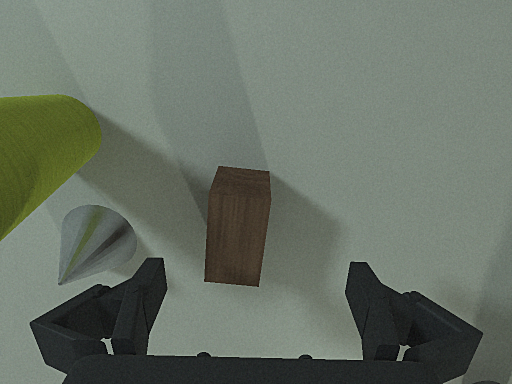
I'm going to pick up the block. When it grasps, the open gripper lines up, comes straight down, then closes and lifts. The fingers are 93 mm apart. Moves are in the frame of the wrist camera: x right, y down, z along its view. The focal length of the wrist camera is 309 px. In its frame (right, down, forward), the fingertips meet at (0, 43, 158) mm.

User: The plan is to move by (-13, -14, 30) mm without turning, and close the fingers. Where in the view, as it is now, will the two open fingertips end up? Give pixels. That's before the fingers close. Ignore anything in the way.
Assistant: (158, 237) and (310, 240)

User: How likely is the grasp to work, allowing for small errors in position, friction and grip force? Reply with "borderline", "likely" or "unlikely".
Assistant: likely
